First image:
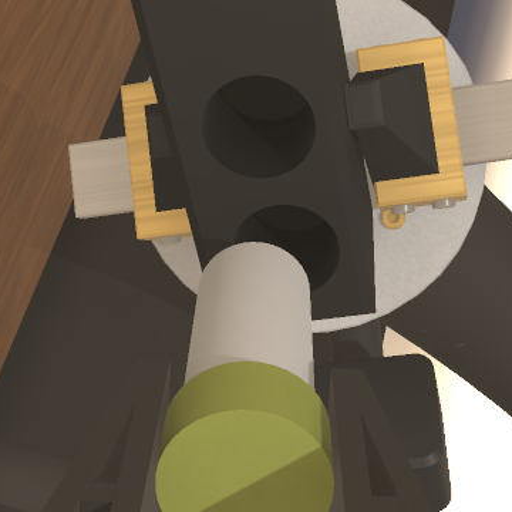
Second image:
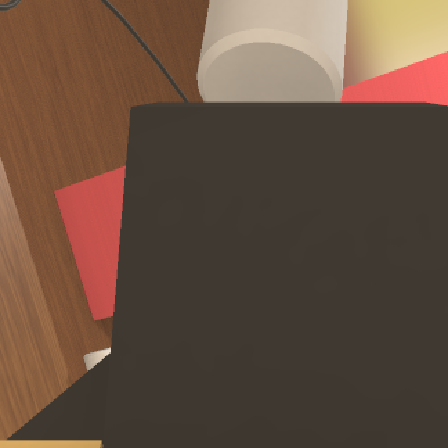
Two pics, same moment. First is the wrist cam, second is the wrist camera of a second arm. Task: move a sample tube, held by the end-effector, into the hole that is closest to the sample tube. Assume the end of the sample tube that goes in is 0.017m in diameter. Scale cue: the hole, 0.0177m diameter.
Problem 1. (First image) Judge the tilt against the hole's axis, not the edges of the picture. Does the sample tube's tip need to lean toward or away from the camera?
It needs to lean toward the camera.

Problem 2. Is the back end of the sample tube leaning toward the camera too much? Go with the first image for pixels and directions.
Yes

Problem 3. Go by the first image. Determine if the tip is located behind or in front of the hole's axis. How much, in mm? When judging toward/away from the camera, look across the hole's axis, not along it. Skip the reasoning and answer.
In front, 0.7 mm

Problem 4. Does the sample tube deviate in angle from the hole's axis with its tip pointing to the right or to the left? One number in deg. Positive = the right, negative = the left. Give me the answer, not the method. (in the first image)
-2.5

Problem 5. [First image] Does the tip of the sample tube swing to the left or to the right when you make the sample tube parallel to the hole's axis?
Right

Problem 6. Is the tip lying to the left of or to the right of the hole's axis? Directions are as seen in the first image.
Left
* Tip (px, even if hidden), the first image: [254, 289]
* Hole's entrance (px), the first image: [285, 251]
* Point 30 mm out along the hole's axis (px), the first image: [274, 367]
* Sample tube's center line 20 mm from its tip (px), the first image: [250, 358]
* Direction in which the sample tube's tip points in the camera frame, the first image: [0.01, -0.36, 0.93]
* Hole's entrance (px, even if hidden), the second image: [303, 183]
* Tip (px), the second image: [269, 95]
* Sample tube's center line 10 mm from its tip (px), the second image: [276, 31]
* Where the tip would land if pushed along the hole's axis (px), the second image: [267, 192]
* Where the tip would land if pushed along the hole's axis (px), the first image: [260, 244]
